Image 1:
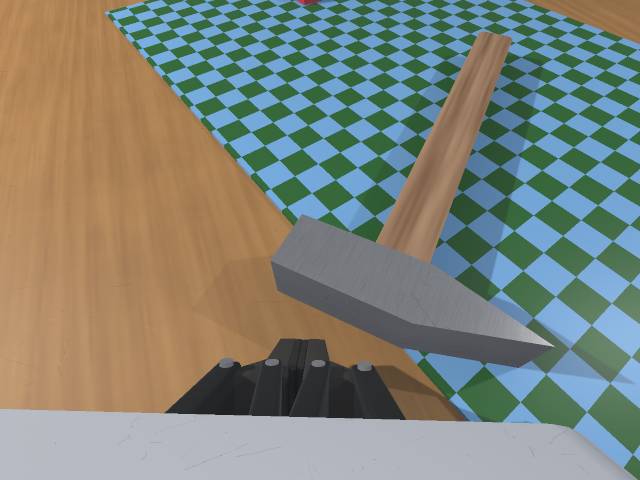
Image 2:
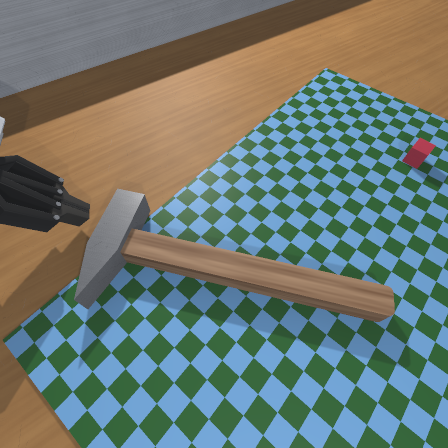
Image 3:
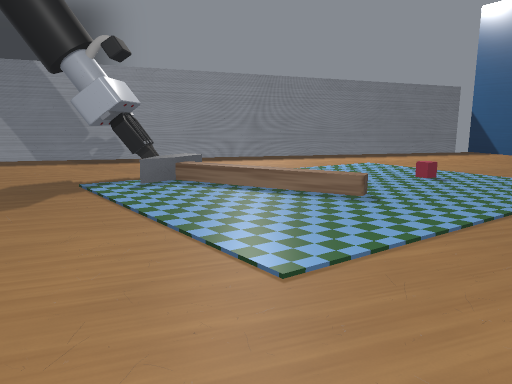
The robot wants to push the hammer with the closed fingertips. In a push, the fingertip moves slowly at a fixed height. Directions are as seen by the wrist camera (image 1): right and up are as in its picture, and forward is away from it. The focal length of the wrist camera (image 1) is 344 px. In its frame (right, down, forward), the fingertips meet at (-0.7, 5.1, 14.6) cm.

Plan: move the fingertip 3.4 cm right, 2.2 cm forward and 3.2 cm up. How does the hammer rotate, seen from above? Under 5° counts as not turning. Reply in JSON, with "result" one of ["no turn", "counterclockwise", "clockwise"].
{"result": "no turn"}

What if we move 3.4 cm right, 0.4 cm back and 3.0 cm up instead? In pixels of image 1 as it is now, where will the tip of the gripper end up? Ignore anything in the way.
(385, 289)

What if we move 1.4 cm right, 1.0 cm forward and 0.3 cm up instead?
(334, 344)
